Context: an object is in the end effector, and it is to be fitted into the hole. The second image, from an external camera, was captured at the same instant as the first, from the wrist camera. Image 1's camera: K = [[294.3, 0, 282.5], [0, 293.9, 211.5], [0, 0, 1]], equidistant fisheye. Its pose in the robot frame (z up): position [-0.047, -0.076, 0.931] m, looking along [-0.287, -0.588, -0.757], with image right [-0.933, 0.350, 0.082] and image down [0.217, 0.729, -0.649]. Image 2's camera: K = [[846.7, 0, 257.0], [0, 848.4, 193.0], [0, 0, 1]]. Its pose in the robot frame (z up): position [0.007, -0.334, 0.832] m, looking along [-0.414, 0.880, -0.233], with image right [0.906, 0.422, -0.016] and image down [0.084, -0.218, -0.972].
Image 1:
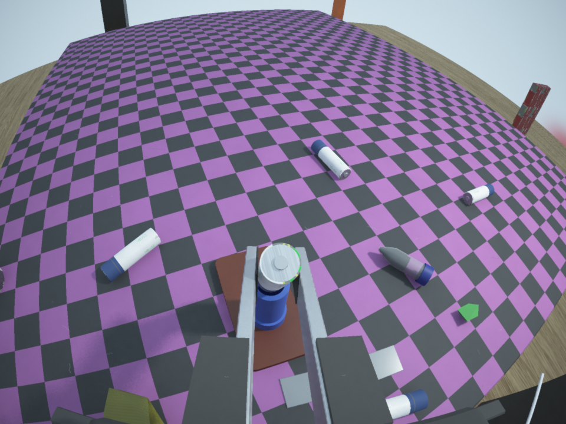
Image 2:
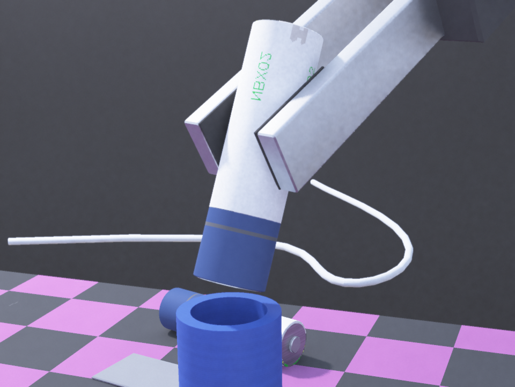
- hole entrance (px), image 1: (270, 282)
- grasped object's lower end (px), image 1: (270, 278)
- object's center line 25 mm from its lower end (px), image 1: (273, 273)
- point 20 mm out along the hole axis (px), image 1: (272, 268)
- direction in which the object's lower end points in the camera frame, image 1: [-0.11, 0.32, 0.94]
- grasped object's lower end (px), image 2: (228, 284)
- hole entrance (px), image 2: (228, 310)
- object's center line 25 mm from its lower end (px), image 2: (252, 185)
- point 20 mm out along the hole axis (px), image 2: (226, 233)
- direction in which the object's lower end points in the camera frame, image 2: [-0.23, 0.97, -0.05]
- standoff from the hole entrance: 7 mm
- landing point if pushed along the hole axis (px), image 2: (229, 310)
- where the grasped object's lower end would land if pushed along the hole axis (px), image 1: (270, 283)
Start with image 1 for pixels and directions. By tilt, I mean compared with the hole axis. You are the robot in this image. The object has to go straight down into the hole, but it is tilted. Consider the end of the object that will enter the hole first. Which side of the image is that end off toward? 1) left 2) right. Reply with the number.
1
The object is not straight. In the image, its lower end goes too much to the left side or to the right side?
left
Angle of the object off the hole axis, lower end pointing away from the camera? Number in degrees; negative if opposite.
22
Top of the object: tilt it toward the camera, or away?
Away
